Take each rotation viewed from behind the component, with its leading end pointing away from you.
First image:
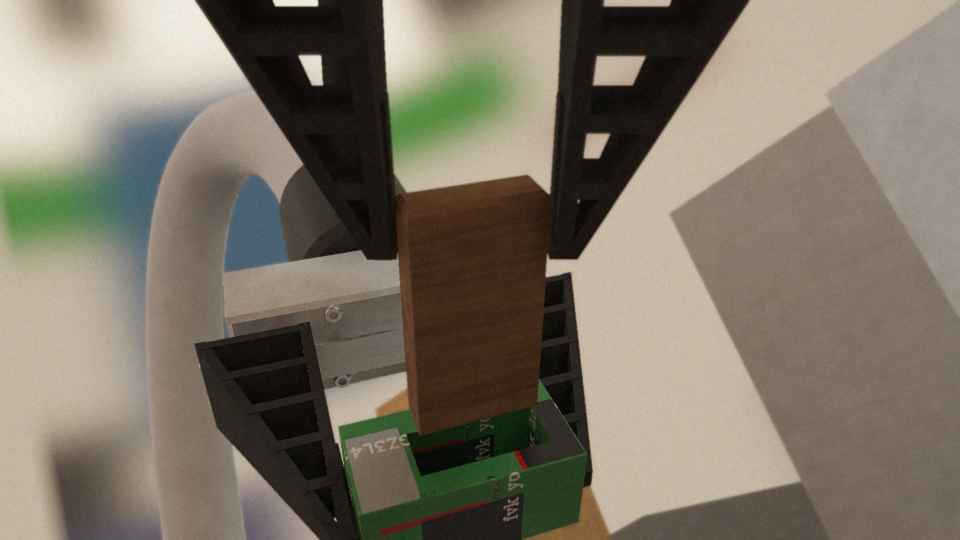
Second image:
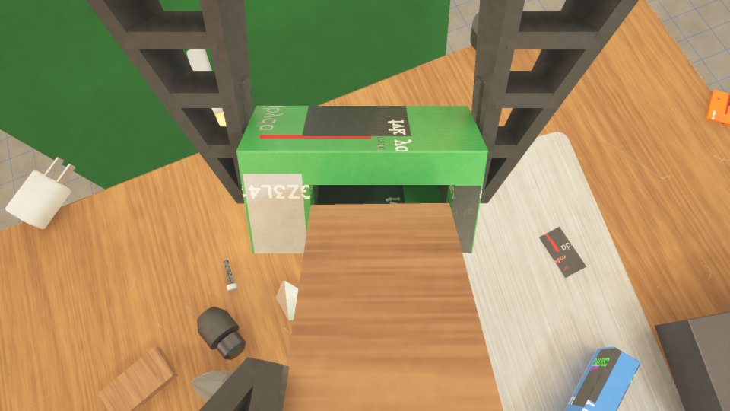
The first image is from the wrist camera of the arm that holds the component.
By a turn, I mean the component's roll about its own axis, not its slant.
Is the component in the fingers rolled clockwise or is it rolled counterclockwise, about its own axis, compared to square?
Counterclockwise
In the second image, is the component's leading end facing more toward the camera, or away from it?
Away
